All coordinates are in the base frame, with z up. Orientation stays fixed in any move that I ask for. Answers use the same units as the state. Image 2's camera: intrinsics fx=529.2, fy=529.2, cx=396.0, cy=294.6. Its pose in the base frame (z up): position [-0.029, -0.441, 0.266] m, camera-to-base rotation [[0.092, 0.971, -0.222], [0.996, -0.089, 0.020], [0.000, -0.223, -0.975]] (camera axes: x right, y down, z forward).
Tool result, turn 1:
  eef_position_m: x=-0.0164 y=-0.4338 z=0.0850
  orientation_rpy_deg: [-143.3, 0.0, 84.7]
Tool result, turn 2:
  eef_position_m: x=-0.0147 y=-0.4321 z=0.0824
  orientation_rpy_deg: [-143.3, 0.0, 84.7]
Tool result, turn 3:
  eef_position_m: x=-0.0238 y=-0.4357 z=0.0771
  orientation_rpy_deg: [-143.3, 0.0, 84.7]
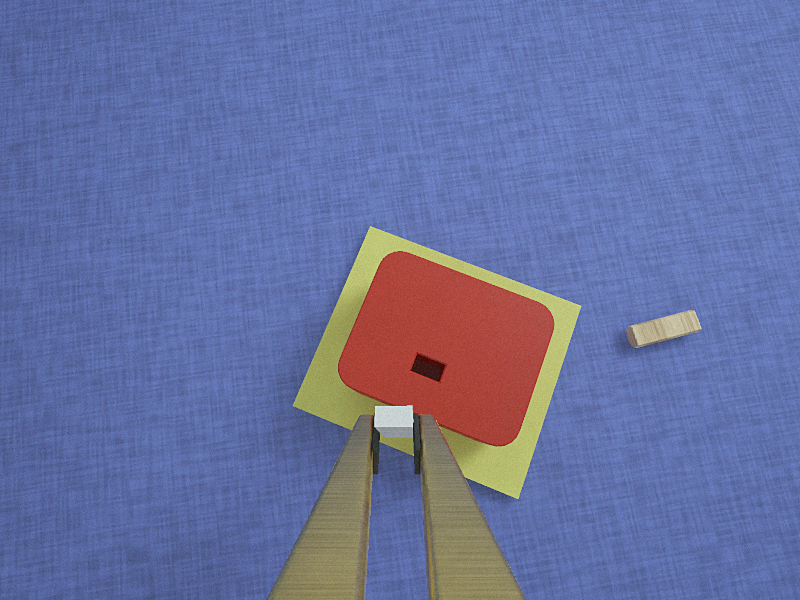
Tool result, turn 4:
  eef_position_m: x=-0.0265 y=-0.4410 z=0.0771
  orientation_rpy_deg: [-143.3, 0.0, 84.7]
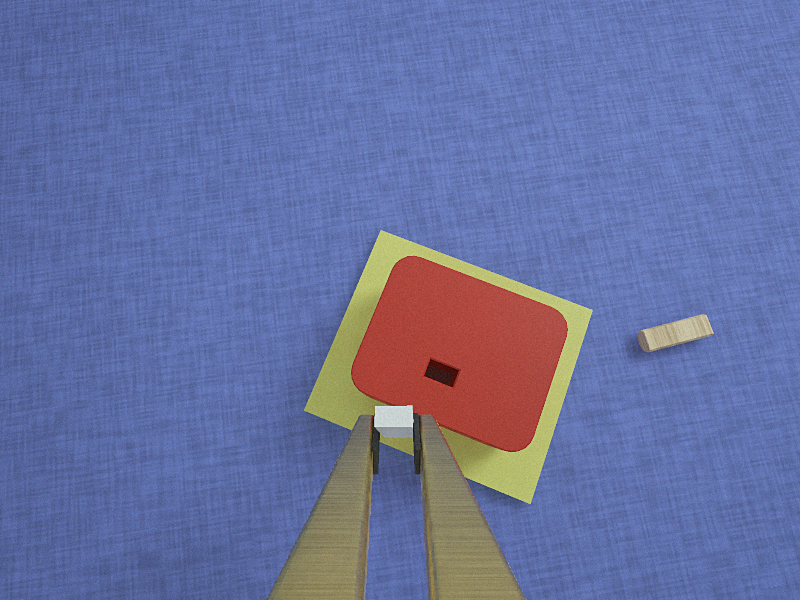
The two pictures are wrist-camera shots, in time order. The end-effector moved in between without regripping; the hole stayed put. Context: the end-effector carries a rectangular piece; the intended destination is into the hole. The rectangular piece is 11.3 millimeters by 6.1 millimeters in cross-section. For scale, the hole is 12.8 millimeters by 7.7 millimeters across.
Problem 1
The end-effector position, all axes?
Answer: x=-0.0265 y=-0.4410 z=0.0771
